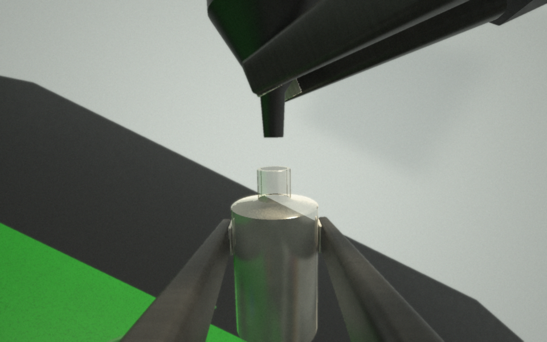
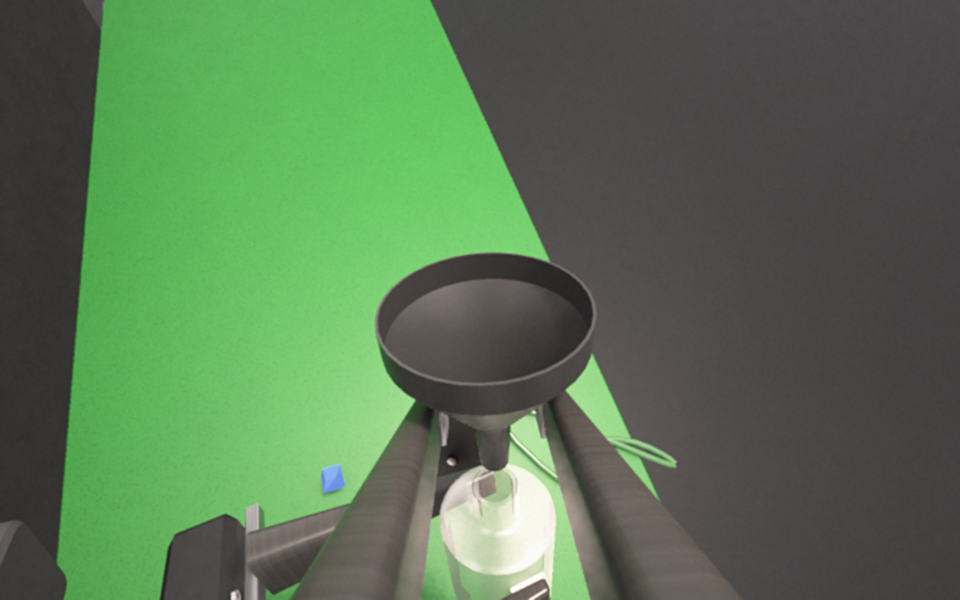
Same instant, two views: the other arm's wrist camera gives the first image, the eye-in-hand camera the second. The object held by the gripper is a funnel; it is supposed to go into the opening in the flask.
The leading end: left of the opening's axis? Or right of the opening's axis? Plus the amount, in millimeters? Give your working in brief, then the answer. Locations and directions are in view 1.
Leading end at (273, 137), opening at (273, 168)
Gap along the axis ≈ 16.4 mm
Pushed straight in, it lands at (274, 168)
Its miss has a component of 0.4 px right
Scale that way ≈ 1.87 px/mm
Offset = 0.4 / 1.87 = 0.2 mm
Answer: right, 0.2 mm

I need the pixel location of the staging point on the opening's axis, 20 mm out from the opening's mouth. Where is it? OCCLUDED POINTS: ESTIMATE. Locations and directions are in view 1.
(273, 130)

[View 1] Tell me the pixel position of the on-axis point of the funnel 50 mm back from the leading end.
(271, 35)

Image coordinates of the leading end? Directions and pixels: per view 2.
(494, 458)

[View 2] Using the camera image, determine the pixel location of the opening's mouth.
(495, 485)

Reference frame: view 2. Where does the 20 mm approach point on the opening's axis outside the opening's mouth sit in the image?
(492, 452)

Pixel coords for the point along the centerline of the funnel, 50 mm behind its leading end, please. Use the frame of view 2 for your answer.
(487, 355)

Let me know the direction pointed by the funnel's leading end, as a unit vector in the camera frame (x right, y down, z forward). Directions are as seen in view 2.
[0.06, 0.82, 0.58]

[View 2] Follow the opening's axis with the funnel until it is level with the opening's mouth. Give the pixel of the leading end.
(496, 485)

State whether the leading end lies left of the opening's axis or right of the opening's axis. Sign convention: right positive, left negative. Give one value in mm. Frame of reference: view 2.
0.6
